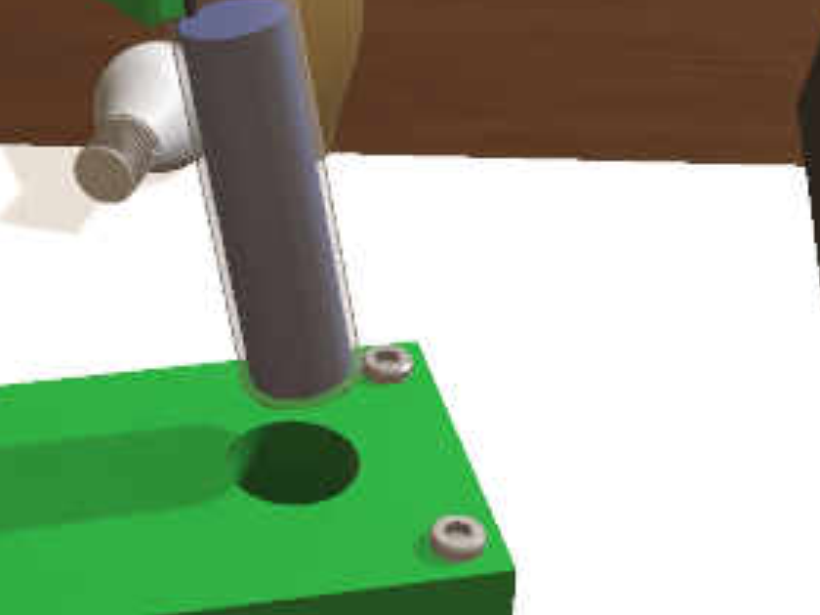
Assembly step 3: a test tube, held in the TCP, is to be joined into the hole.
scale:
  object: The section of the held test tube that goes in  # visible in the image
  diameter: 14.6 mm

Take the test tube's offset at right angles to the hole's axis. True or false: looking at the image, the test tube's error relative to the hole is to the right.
True

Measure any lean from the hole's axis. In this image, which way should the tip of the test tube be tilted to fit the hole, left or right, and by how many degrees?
Left, 10.9 degrees

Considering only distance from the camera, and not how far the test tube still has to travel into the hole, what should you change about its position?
Move it closer to the camera

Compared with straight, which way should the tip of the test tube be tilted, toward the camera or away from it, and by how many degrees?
Away from the camera, 6.6°
